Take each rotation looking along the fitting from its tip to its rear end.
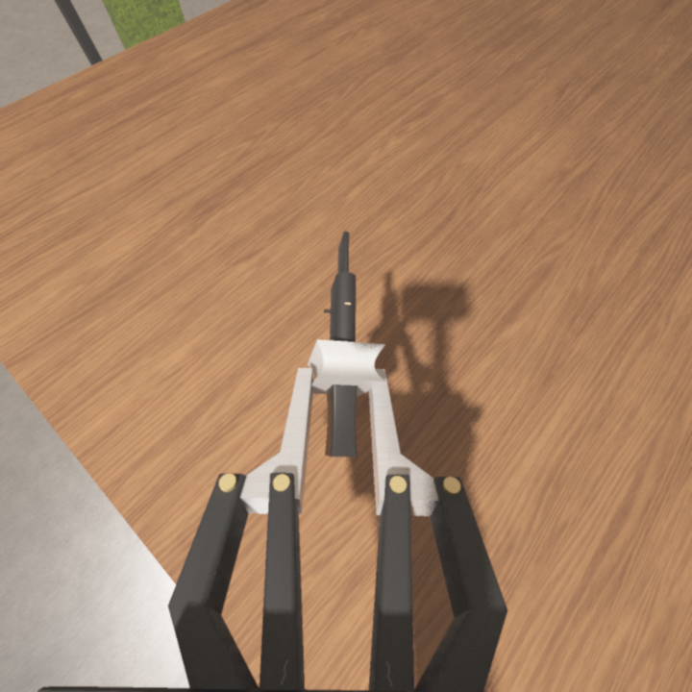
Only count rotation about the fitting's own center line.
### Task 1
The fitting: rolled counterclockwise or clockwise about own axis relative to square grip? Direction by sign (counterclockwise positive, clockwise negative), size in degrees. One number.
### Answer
10.5
